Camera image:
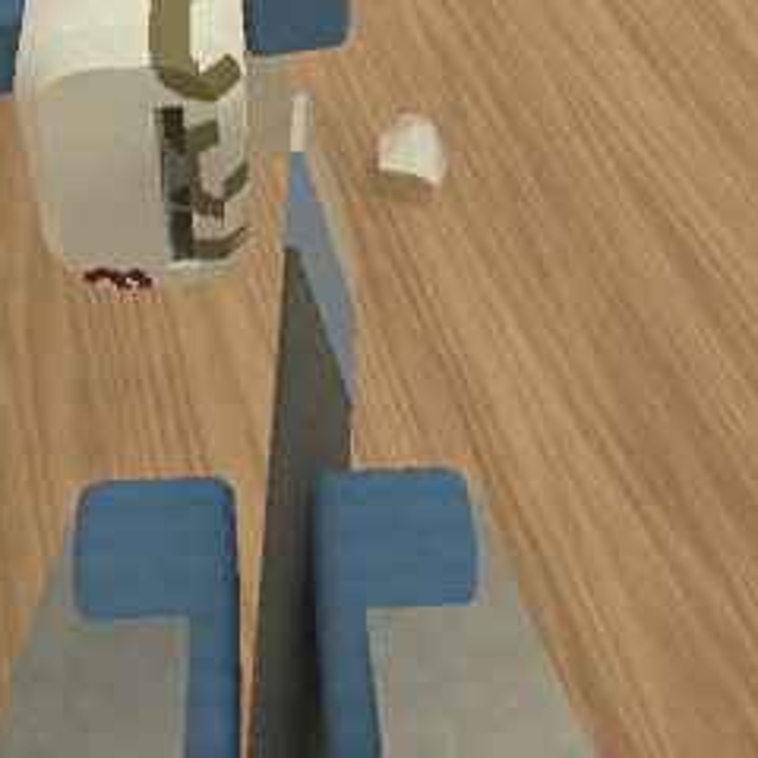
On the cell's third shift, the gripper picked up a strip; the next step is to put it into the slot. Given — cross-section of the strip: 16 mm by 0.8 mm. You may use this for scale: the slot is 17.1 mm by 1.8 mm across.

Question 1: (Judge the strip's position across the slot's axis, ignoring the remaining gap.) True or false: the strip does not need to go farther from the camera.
False
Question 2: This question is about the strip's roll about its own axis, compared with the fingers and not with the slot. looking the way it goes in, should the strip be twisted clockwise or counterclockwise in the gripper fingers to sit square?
clockwise
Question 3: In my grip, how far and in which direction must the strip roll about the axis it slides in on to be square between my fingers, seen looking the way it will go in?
12° clockwise
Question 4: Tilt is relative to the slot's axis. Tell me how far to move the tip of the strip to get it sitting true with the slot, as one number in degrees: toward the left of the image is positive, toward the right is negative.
7°
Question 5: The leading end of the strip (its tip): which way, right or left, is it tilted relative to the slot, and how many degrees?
Right, 7°
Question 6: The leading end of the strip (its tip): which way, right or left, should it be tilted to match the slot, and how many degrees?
Left, 7°
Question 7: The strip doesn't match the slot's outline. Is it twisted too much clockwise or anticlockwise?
anticlockwise
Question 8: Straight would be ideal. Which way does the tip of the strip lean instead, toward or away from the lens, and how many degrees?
Away from the lens, 2°
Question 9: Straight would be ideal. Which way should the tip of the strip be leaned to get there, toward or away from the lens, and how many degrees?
Toward the lens, 2°
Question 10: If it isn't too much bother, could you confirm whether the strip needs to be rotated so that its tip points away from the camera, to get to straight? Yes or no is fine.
No
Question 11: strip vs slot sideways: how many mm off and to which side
9.9 mm, right
